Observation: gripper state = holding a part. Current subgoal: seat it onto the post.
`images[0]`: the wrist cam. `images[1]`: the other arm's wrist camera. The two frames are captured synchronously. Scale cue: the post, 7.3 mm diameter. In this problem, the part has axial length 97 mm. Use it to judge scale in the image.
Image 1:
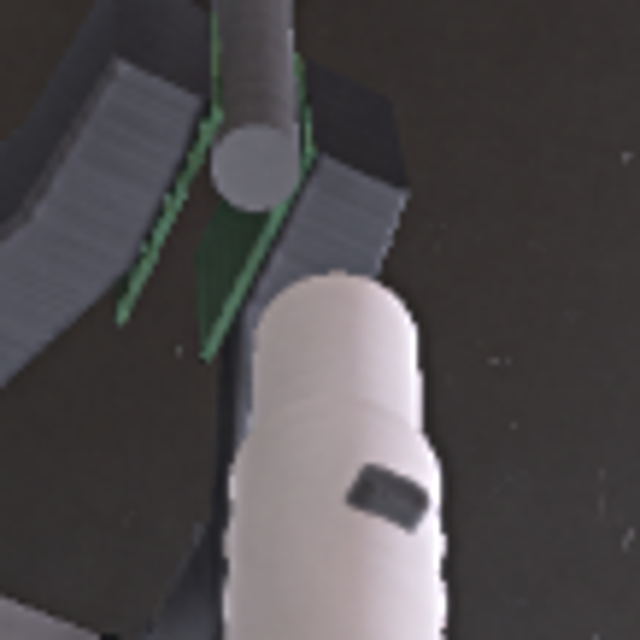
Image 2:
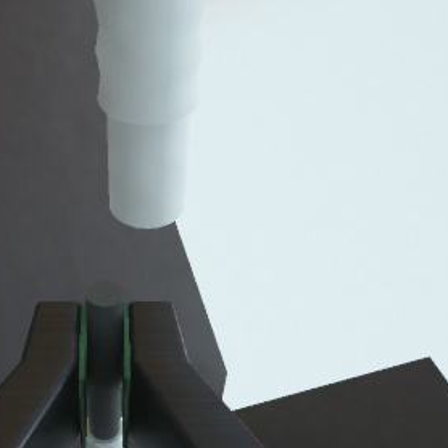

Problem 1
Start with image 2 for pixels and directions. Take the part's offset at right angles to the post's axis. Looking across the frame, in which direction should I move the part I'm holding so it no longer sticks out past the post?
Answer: To the left.
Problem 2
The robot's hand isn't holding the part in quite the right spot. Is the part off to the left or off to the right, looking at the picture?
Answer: It's off to the right.
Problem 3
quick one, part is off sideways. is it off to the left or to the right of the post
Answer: to the right
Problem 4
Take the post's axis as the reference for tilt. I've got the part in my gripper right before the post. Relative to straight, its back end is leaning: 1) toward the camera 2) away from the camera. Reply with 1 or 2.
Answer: 1
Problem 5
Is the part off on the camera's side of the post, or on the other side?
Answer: the camera's side
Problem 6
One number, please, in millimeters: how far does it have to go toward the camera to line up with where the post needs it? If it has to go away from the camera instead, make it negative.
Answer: -1.2 mm
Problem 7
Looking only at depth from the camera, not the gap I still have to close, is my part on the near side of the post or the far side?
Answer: It's on the near side.
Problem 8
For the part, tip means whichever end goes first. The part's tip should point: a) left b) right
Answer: a
